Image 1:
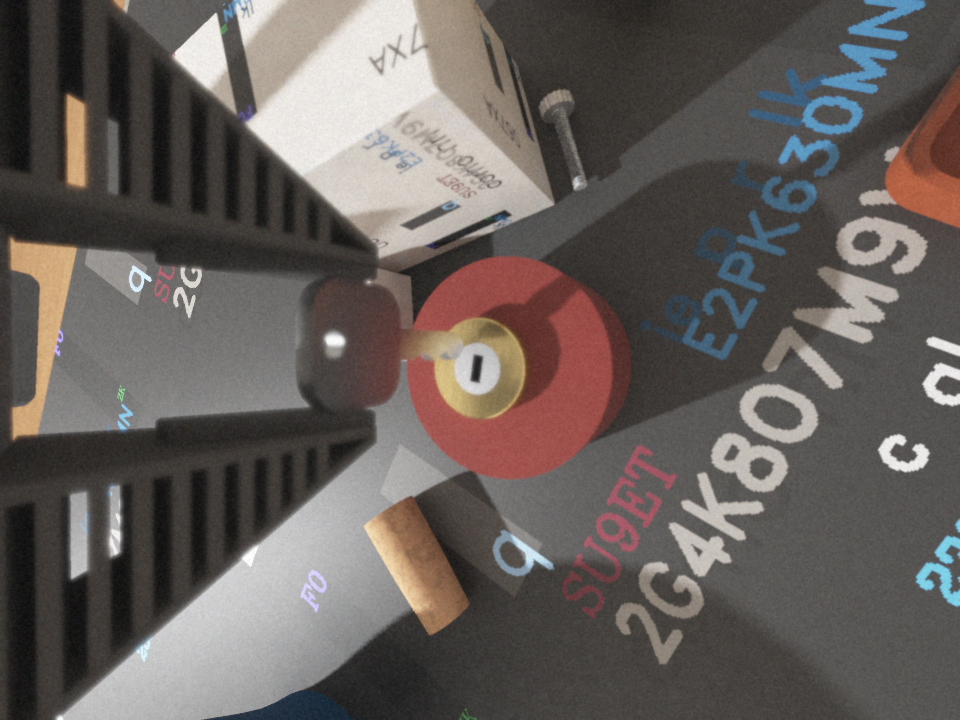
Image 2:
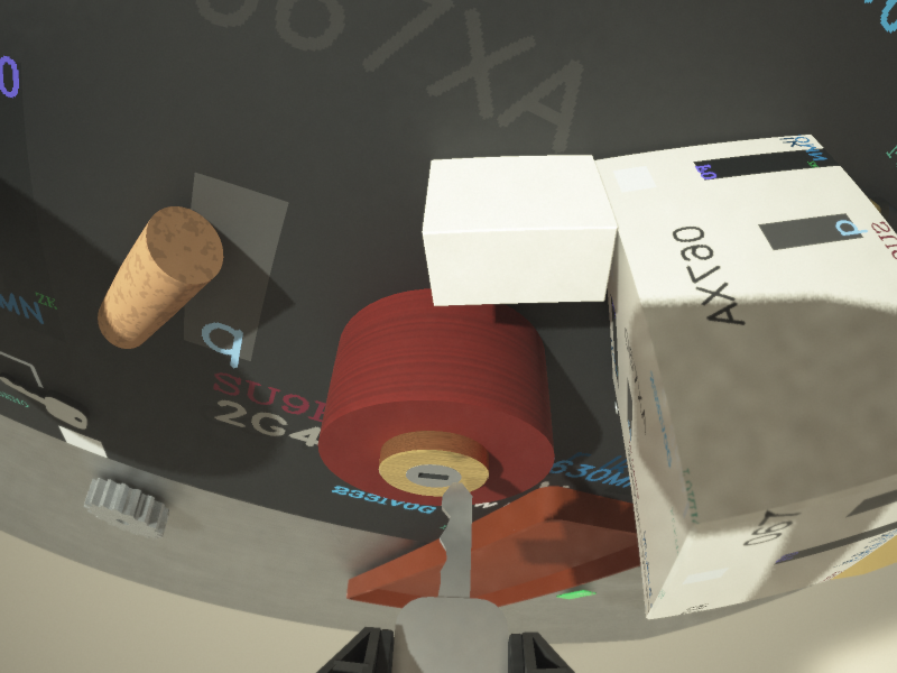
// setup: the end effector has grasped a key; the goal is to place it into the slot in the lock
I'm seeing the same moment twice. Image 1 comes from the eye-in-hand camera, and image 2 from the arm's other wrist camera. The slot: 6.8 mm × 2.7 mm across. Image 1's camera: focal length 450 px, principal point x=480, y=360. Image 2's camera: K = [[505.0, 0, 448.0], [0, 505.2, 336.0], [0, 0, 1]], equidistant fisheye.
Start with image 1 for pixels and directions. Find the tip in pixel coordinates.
x=458, y=346

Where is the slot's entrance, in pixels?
x=476, y=368

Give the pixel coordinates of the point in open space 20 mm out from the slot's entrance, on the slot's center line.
x=432, y=372

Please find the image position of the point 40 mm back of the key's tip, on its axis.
x=335, y=345

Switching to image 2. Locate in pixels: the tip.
x=457, y=484

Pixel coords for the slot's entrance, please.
x=433, y=476

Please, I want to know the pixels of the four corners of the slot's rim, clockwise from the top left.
x=418, y=472, x=449, y=475, x=447, y=480, x=417, y=477

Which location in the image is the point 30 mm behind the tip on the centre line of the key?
x=451, y=623

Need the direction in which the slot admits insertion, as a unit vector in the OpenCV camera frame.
[0.04, -0.76, 0.64]

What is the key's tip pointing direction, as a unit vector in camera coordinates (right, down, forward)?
[0.04, -0.76, 0.65]

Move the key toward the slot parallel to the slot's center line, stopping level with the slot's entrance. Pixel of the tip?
x=457, y=471

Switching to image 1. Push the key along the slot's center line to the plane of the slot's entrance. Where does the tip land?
x=465, y=346

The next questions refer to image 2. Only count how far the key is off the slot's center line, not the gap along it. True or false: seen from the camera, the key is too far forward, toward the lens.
True

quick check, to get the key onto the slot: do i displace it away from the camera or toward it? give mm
away from the camera, 3 mm

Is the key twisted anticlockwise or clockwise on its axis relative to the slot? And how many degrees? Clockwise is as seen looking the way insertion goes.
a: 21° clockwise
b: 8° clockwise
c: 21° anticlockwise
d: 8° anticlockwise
d

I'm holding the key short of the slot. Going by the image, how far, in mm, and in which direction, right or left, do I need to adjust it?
5 mm, left
